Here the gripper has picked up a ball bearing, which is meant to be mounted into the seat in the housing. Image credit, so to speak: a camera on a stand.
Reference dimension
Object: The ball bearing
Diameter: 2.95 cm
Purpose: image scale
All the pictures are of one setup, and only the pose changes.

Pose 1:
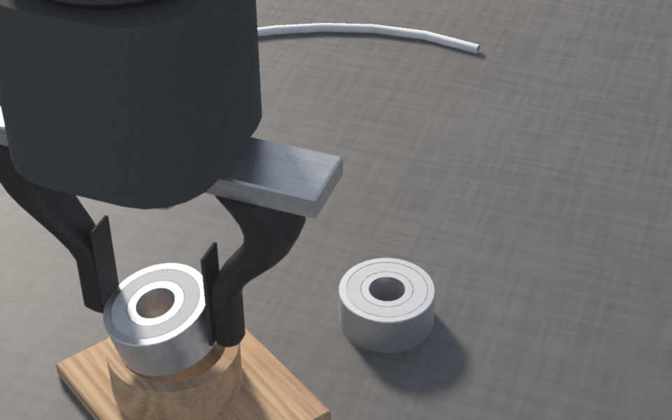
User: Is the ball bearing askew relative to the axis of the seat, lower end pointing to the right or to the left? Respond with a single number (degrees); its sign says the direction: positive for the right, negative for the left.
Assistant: 13

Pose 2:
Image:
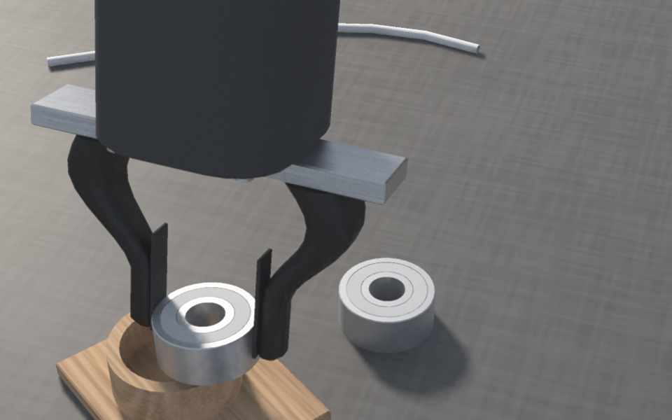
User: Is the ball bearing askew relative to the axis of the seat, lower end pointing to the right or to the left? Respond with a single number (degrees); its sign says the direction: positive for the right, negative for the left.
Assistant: 1
